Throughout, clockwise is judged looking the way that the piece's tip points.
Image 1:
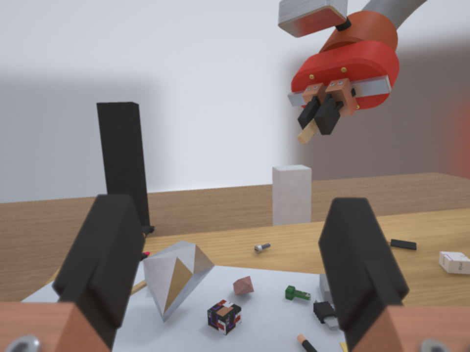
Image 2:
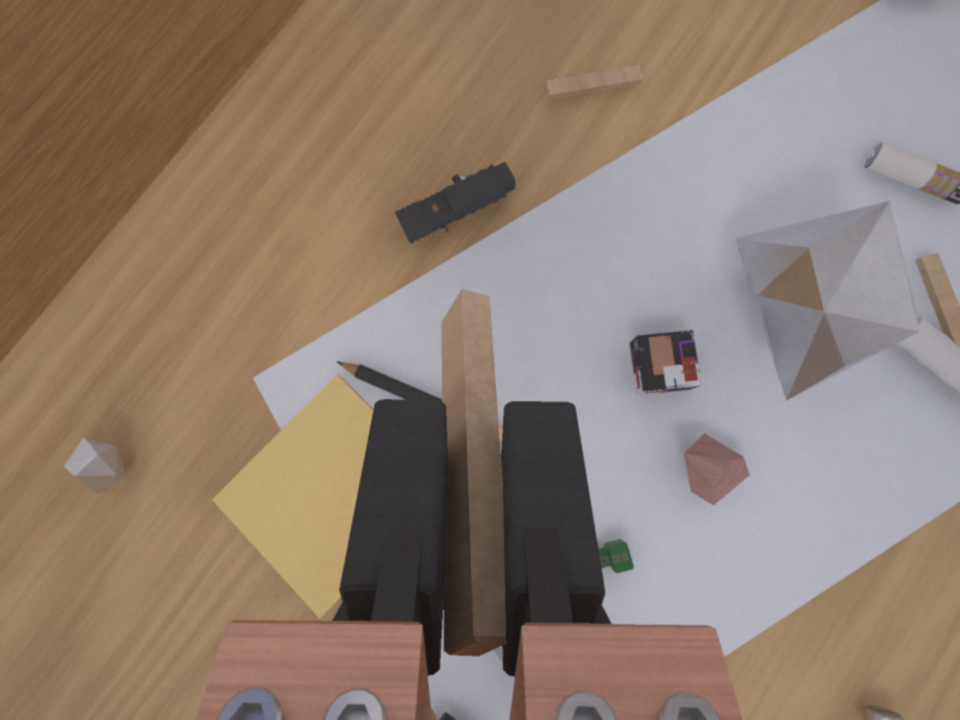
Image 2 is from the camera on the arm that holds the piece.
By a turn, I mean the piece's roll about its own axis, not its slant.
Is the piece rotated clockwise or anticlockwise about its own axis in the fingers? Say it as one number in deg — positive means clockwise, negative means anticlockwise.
23
